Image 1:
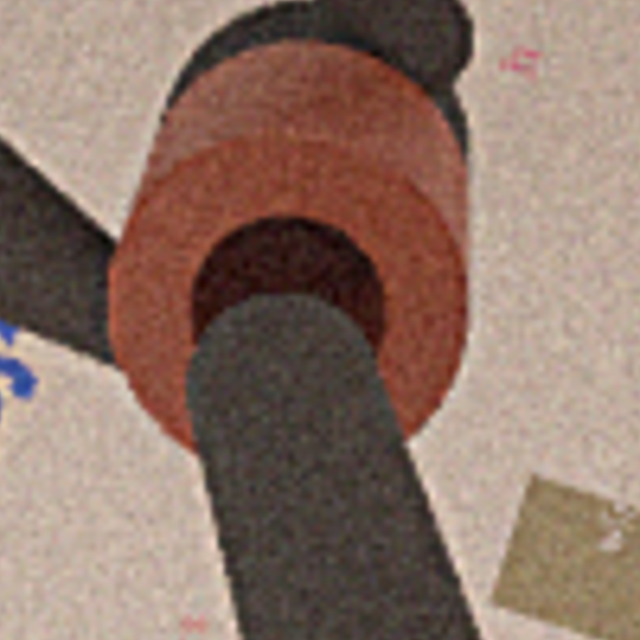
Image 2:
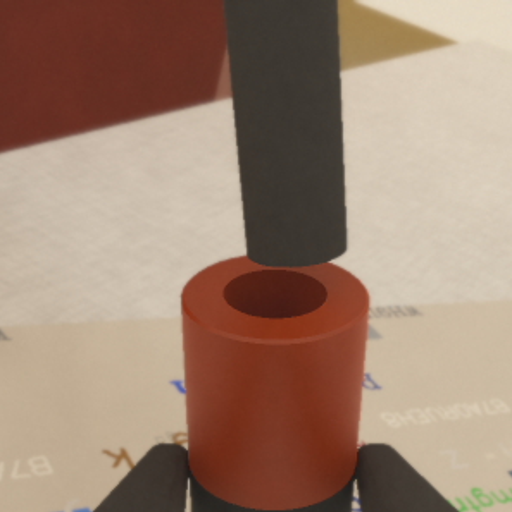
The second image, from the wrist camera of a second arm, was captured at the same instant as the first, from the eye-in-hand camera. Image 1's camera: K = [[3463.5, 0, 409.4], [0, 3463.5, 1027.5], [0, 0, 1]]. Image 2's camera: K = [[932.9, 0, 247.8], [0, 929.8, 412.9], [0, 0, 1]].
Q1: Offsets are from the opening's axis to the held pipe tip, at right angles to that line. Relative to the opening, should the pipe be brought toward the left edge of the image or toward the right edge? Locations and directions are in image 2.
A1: It should be brought toward the left edge.
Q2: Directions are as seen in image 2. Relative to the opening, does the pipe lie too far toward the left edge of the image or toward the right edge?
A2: It lies too far toward the right edge.
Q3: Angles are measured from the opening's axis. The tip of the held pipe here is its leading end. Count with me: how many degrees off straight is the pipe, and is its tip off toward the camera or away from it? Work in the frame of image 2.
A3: 7 degrees, toward the camera.
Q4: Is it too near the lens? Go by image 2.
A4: No
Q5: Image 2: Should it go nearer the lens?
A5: Yes
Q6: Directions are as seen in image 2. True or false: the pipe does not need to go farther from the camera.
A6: True
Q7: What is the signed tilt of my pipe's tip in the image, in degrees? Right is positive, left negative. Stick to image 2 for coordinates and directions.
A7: 5°
